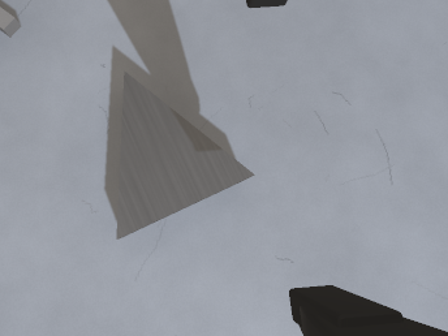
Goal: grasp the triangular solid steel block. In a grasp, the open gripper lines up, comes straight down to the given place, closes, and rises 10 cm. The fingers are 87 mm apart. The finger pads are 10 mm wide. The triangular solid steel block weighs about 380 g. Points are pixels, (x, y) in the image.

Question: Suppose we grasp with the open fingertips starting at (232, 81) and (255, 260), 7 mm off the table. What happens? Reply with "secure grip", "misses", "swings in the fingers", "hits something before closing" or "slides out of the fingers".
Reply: slides out of the fingers
